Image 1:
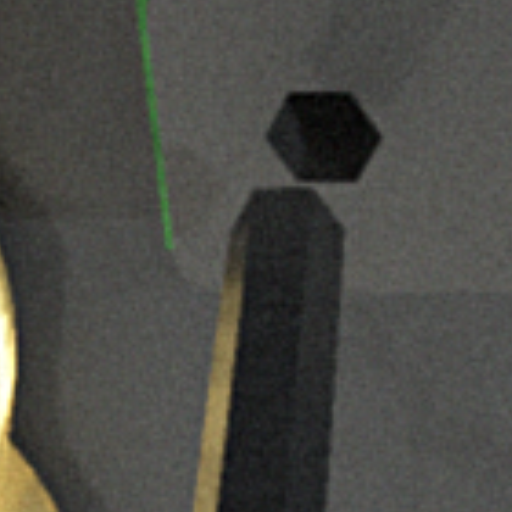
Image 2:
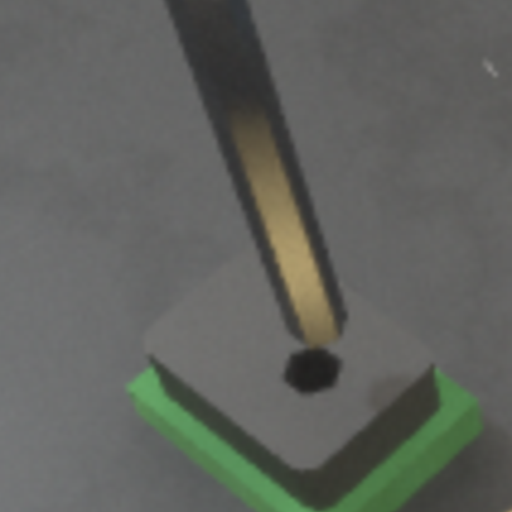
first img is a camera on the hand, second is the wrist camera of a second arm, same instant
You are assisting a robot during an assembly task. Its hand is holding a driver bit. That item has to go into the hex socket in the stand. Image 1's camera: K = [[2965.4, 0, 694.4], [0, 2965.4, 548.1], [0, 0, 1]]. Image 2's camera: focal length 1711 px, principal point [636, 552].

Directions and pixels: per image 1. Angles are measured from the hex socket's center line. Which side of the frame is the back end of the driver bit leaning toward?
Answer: Right

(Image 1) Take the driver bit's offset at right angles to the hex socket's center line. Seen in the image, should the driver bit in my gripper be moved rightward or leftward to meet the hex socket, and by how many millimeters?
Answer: Rightward, 1.0 mm

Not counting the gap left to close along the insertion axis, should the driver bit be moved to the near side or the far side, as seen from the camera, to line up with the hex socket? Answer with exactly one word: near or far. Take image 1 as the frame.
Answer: near

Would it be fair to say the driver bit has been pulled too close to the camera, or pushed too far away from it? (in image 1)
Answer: pushed

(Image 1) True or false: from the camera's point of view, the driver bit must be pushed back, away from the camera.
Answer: False
